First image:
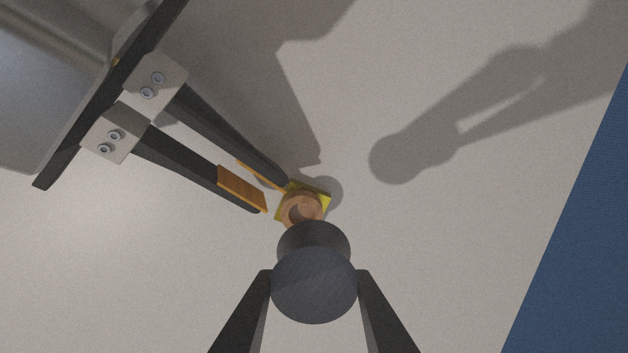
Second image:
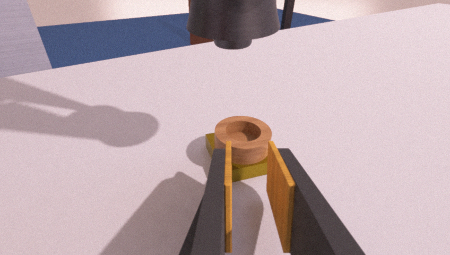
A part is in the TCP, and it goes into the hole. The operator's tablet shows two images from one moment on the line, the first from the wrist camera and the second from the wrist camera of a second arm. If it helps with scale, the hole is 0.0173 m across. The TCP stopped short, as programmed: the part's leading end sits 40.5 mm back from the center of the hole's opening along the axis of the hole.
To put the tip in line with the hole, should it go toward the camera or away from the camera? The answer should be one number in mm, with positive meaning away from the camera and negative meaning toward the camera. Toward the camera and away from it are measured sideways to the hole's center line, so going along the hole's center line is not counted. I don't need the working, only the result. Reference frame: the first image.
3.2
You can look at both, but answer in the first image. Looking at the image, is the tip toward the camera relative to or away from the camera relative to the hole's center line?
toward
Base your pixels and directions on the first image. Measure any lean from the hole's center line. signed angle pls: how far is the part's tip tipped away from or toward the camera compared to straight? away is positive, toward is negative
+4°
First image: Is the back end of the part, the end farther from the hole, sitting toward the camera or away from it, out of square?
Toward the camera
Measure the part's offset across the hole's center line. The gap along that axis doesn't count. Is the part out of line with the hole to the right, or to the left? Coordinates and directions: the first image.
right
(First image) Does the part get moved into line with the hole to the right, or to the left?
left
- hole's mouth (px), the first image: (301, 215)
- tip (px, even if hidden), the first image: (313, 246)
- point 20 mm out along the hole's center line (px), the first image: (301, 231)
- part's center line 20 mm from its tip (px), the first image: (313, 269)
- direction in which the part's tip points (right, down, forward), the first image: [0.00, -0.26, 0.97]
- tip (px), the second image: (232, 43)
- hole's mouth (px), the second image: (243, 130)
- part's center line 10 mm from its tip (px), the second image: (233, 16)
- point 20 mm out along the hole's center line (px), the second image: (246, 93)
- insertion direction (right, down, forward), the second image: [-0.03, 0.83, 0.56]
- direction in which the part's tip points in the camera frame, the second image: [0.01, 0.79, 0.61]
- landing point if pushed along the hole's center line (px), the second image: (229, 127)
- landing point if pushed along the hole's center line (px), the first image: (312, 210)
